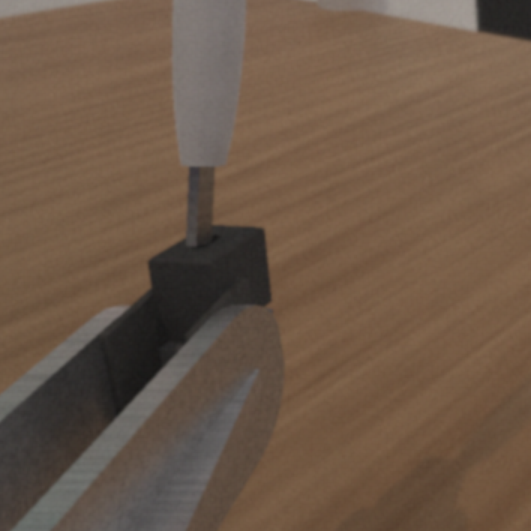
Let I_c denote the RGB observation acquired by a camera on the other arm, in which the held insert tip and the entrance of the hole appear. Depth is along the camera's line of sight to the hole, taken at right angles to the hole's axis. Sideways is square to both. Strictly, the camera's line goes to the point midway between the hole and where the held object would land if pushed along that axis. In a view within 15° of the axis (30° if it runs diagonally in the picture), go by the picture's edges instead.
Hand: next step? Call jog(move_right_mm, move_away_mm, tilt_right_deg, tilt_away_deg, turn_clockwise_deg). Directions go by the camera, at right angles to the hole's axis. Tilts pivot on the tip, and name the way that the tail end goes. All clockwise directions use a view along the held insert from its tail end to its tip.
jog(1.1, 2.2, -8, -9, 0)
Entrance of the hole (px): [208, 241]
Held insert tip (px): [200, 244]
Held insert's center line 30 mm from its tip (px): [209, 33]
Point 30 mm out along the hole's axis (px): [184, 37]
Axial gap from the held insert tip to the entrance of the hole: 0.6 mm
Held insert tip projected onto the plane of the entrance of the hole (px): [200, 248]
